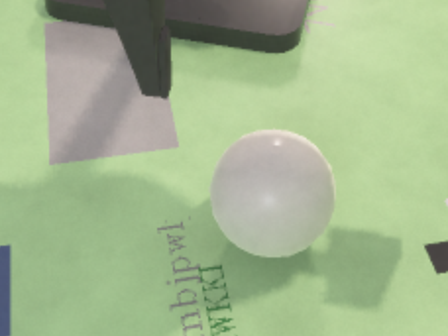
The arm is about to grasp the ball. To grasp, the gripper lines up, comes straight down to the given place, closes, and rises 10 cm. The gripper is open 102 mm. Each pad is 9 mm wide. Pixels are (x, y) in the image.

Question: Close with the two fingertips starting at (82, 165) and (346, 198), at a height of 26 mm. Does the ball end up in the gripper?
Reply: Yes.
